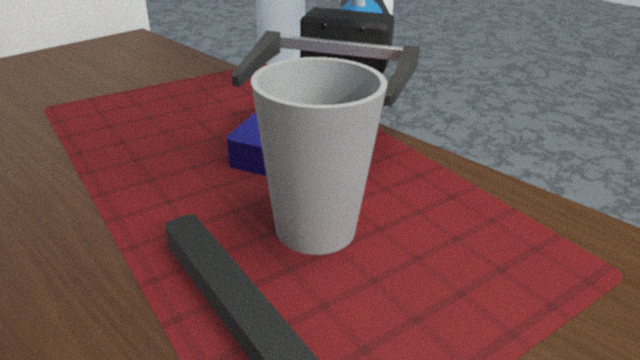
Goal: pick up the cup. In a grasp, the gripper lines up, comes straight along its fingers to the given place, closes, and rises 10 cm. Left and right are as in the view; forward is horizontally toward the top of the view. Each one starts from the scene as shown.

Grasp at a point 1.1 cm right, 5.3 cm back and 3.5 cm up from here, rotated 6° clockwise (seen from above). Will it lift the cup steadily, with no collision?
Yes

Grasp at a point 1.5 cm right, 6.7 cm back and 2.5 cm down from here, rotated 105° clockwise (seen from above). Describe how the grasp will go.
It's held firmly, and lifts cleanly.

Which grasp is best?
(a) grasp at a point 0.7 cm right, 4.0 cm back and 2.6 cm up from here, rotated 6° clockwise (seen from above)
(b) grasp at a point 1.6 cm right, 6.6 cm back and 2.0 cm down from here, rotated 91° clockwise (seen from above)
(b)

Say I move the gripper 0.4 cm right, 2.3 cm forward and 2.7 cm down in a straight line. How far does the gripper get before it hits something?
All the way

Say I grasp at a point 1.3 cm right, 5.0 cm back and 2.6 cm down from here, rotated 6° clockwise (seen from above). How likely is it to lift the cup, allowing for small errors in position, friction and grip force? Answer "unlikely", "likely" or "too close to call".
too close to call

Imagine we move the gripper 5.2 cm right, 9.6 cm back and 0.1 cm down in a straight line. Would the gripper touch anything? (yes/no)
yes

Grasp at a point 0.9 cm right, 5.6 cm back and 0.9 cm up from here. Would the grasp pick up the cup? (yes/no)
yes

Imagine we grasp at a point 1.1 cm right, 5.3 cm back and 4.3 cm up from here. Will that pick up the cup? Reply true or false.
false

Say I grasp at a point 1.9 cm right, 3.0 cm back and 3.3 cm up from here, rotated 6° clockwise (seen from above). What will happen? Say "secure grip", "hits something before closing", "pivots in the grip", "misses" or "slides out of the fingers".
slides out of the fingers

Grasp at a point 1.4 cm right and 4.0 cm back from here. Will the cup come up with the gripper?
No

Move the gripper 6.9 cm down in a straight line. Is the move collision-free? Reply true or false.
false

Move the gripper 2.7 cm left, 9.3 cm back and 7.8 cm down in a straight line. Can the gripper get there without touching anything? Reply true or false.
false

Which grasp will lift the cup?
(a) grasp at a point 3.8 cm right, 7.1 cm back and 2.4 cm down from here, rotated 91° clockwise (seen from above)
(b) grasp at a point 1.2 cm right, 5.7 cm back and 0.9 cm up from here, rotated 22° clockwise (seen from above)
(b)
